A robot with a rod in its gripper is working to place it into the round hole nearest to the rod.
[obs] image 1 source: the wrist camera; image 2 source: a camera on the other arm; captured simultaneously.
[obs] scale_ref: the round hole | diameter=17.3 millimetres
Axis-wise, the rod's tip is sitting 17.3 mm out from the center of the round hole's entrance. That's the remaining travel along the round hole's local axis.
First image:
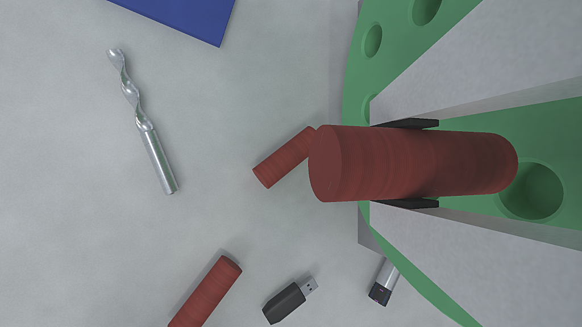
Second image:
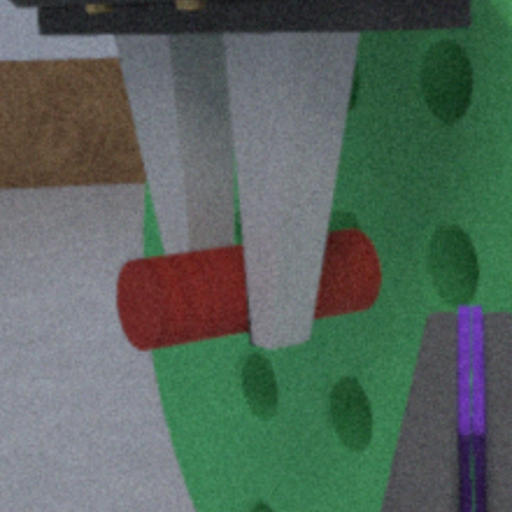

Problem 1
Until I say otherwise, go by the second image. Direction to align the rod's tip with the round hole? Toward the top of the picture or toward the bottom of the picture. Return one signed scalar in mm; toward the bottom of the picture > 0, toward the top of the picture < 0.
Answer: 2.3

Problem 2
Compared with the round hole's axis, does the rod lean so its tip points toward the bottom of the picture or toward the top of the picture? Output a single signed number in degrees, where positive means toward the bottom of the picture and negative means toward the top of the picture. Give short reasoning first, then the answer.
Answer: Tip at (356, 269)
30 mm back along its center line: (228, 290)
If it were straight, that would be at (228, 290)
The difference has a component of 0.0 px toward the top of the picture
At about 5.25 px/mm, that's 0.0 / 5.25 = 0.0 mm
Its back end leans asin(0.0 / 30) = 0° that way
So: 0

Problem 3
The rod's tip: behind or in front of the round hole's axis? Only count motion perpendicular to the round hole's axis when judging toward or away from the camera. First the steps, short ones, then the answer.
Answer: The second image: tip at (356, 269), round hole at (447, 266)
The first image: tip at (484, 163), round hole at (524, 190)
Let g be the gap along the axis, d the offset away from the second image's camera, and s the offset downward in the second image
s ≈ -2.3 mm
In the second image it looks 18.4 mm out along the axis: 0.79 g + 0.62 d = 18.4
In the first image it looks -7.9 mm across the axis (down is positive): -1.0 d + 0.06 s = -7.9
Solving: g = 17.2 mm, d = 7.8 mm
So: Behind
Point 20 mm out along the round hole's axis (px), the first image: (475, 192)
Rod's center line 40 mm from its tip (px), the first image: (358, 163)
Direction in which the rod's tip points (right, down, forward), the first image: [0.95, 0.00, 0.32]
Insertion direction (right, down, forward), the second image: [0.74, -0.09, 0.66]
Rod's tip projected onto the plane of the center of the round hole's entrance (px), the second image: (423, 258)
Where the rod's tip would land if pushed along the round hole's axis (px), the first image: (527, 163)
